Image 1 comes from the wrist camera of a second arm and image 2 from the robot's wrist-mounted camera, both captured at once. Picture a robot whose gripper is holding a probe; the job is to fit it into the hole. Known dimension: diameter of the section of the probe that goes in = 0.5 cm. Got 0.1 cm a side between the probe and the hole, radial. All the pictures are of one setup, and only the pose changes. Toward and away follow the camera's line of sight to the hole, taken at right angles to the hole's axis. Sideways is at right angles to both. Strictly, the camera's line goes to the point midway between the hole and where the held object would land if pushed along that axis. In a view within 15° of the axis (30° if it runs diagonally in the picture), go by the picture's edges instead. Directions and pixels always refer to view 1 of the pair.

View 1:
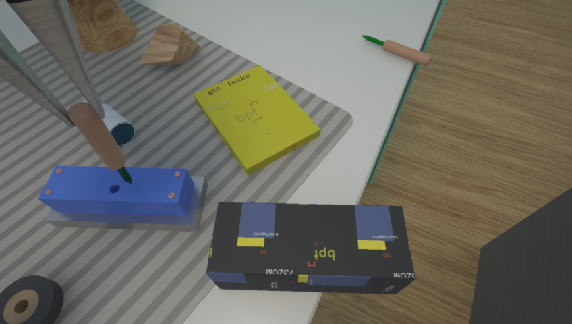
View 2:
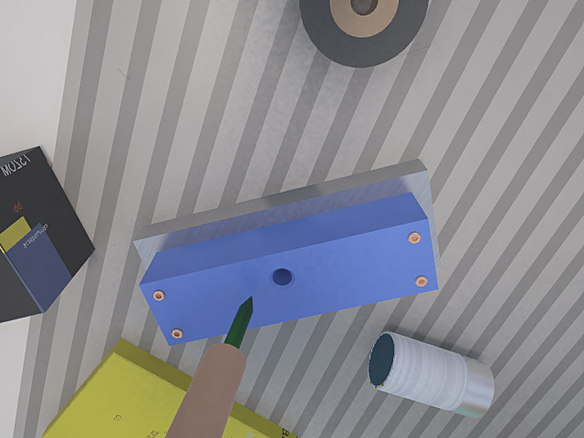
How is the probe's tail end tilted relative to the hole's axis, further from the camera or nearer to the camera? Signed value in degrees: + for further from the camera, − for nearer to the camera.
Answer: -8

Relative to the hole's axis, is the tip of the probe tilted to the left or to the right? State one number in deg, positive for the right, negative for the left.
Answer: -3
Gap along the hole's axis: 2 mm

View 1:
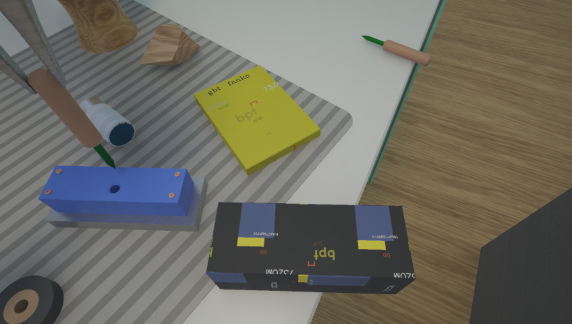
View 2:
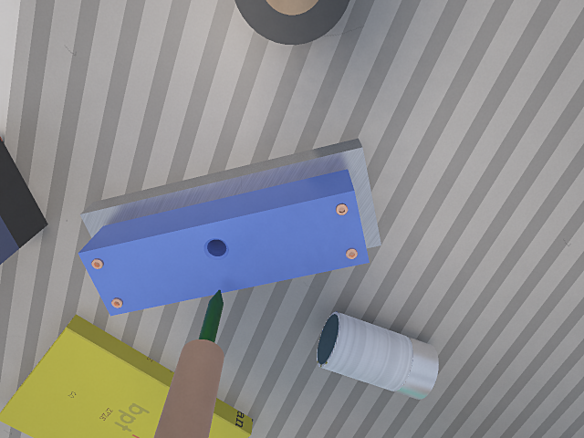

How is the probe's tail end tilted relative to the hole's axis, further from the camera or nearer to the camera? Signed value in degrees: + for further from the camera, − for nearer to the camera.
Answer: 1

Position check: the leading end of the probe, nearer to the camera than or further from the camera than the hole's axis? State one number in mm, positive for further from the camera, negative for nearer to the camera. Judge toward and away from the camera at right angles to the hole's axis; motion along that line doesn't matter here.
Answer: 7

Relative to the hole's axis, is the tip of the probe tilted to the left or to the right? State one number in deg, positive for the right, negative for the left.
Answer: -2
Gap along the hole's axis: 9 mm

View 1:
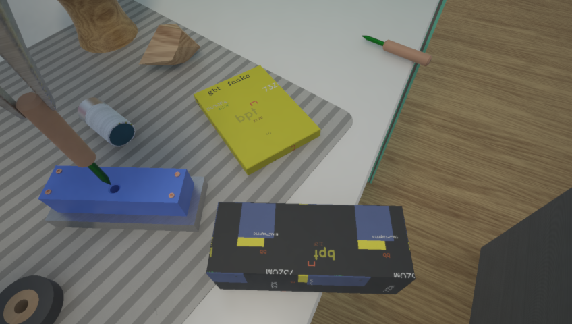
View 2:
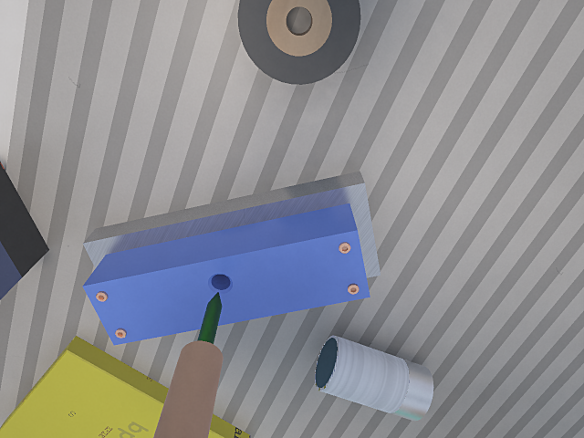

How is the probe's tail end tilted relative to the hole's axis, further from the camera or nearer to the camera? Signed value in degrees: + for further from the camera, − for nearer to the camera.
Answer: 0

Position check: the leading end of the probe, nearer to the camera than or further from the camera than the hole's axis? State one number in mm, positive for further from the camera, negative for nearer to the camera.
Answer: 0

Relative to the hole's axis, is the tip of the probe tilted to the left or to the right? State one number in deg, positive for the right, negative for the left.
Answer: 0
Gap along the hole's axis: 6 mm

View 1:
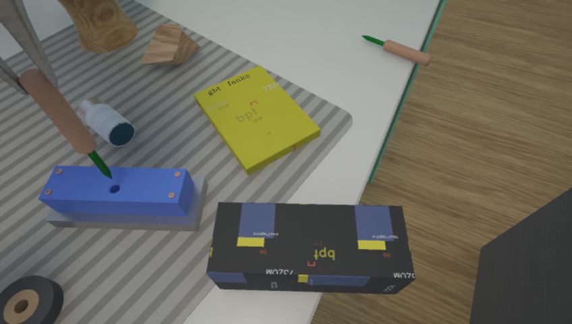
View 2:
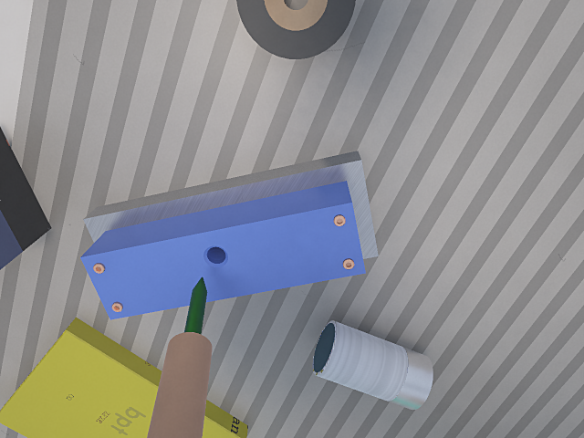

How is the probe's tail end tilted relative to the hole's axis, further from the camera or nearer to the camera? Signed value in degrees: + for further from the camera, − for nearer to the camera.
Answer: 8
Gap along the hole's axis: 11 mm

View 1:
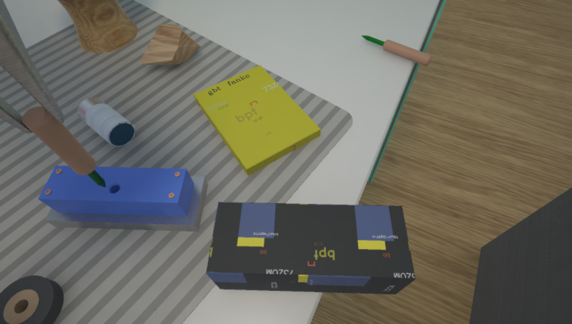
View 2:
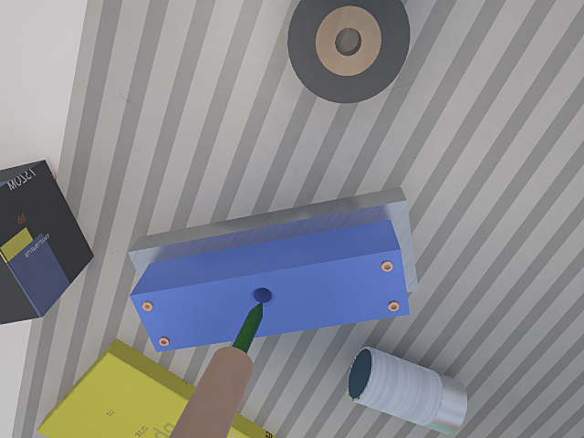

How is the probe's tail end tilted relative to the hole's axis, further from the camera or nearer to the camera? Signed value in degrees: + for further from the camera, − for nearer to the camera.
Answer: -9

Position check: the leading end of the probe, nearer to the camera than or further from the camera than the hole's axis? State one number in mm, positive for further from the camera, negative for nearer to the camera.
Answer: -1

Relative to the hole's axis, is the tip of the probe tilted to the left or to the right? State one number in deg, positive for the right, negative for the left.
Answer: -1
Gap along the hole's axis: 8 mm

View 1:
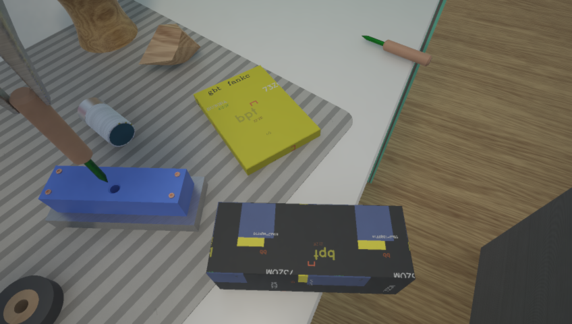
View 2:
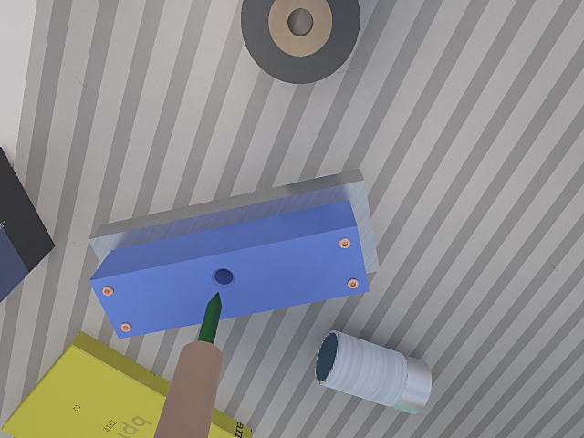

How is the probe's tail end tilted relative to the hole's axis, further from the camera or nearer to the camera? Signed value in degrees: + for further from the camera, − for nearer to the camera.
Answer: 0

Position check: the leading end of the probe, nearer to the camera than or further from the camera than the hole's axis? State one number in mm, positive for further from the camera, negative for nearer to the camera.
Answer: -1

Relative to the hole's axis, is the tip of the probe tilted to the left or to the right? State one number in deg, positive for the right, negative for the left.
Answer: 0
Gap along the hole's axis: 10 mm
